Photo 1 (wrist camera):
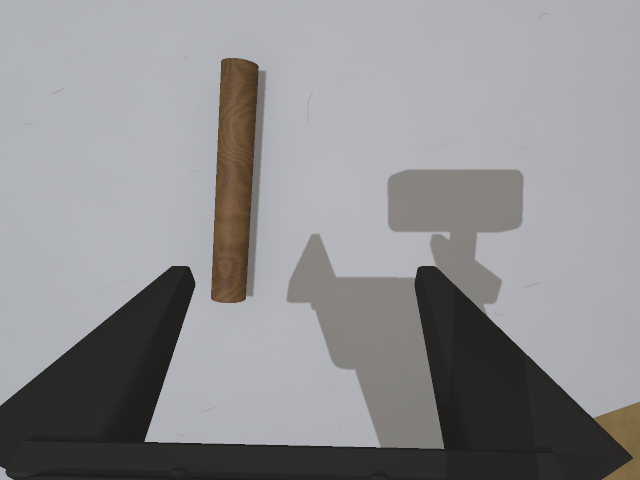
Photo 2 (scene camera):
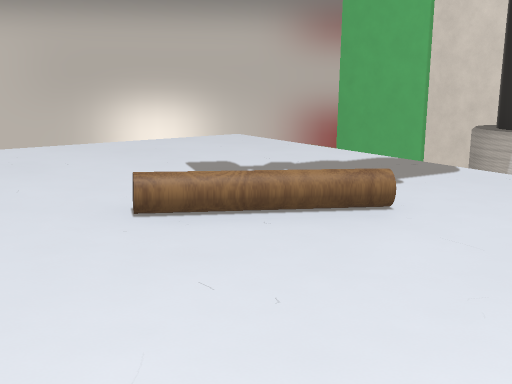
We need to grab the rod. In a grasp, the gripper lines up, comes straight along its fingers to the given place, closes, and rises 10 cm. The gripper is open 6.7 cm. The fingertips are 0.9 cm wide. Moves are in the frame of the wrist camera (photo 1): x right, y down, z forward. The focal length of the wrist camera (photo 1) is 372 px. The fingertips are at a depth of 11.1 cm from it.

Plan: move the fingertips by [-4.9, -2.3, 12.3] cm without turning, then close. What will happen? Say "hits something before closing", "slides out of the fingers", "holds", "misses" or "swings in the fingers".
holds

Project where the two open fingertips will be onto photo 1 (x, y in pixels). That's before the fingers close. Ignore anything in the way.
[181, 220] and [286, 220]

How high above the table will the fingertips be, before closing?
1.0 cm
